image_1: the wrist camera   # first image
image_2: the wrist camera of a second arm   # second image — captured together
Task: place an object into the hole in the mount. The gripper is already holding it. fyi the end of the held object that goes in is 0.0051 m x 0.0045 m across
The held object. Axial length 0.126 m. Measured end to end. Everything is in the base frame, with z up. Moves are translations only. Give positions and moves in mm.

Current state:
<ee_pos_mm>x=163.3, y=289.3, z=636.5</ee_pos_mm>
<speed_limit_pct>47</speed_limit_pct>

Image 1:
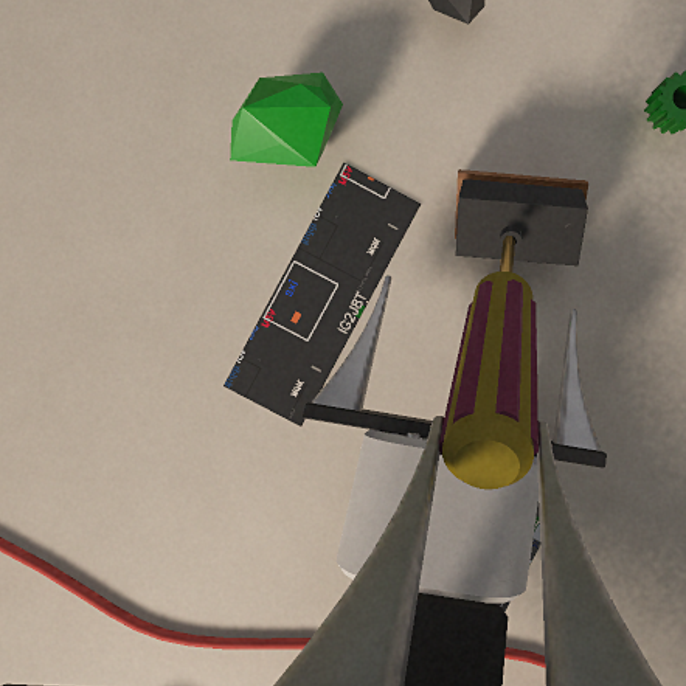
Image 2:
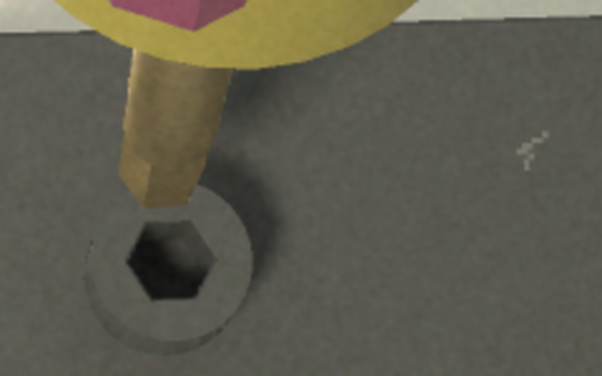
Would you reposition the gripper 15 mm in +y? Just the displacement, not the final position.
x=0.0, y=15.0, z=0.0
